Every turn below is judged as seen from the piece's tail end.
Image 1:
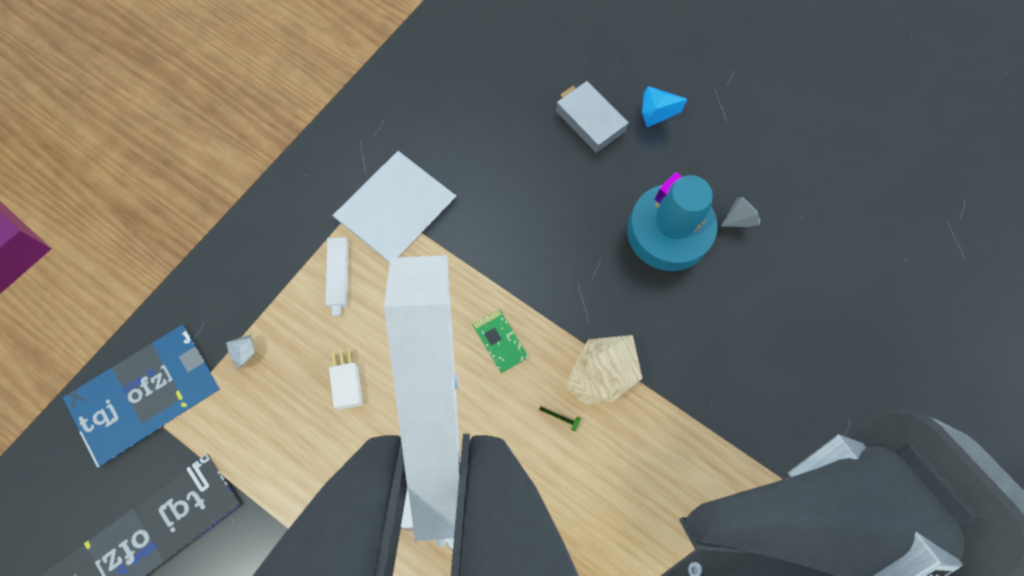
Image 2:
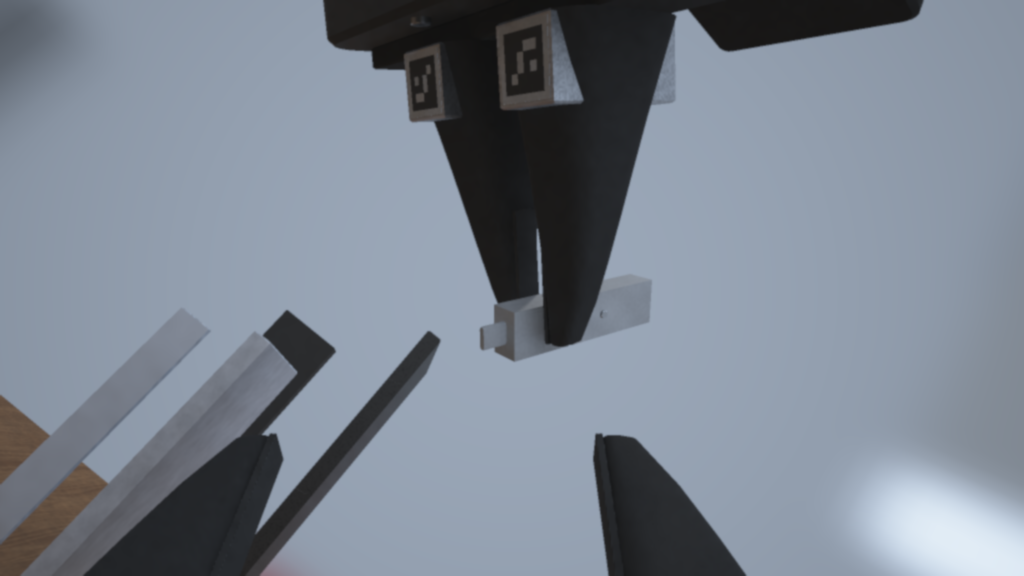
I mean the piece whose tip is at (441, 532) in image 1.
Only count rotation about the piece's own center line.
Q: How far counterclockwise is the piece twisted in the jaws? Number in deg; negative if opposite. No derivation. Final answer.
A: 5

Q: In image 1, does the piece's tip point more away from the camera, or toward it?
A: Away

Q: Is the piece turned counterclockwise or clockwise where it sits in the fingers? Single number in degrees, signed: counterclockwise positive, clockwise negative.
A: 5
